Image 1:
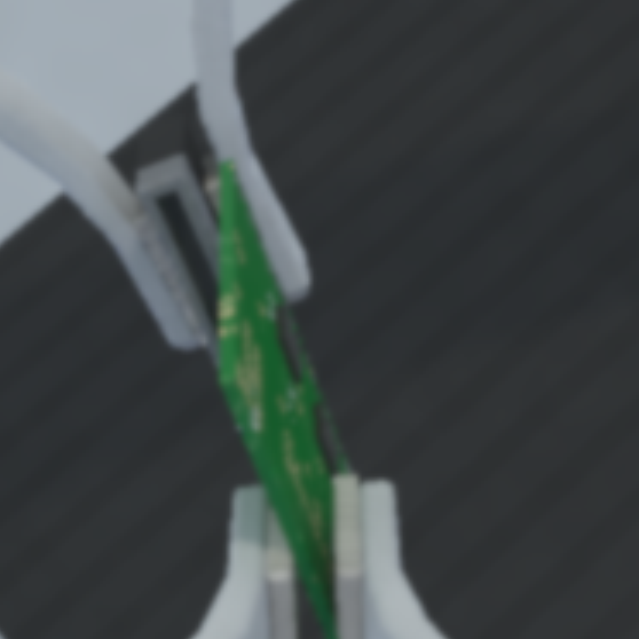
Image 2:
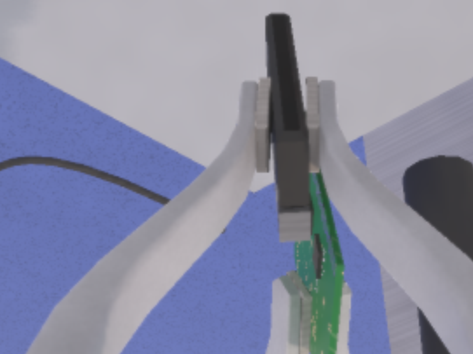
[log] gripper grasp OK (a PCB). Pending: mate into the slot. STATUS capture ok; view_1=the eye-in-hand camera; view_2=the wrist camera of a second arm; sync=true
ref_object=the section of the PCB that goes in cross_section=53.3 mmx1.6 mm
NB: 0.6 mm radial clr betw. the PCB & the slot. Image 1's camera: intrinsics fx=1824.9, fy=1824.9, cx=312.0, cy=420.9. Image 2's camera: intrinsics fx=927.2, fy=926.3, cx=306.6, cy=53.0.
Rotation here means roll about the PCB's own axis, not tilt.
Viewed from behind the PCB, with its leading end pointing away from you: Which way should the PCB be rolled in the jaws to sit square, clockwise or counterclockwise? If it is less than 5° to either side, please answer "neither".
Clockwise
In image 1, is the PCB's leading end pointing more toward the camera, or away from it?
Away
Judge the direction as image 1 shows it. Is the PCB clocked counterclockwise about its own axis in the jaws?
Yes
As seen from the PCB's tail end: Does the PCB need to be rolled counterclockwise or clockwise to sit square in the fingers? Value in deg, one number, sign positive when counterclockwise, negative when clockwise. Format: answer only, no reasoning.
-15
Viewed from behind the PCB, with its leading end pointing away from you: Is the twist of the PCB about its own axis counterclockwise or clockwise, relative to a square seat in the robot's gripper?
Counterclockwise
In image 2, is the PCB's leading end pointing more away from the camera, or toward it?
Toward
